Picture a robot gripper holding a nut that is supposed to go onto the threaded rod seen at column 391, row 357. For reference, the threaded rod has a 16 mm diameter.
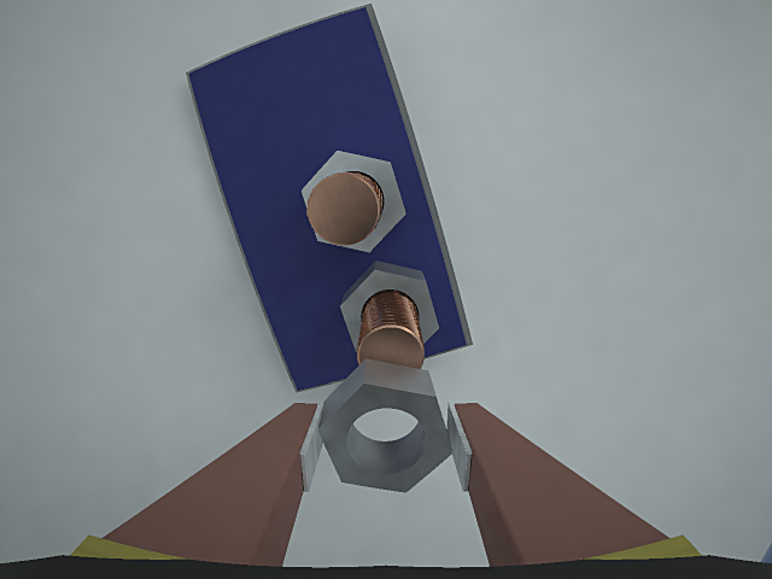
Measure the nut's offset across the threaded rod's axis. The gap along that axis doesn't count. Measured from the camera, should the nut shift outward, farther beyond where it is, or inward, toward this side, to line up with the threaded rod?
Inward
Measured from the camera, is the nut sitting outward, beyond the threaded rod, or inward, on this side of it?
Outward
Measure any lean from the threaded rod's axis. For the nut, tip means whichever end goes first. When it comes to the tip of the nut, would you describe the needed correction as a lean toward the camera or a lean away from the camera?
Toward
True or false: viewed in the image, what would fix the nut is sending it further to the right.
True
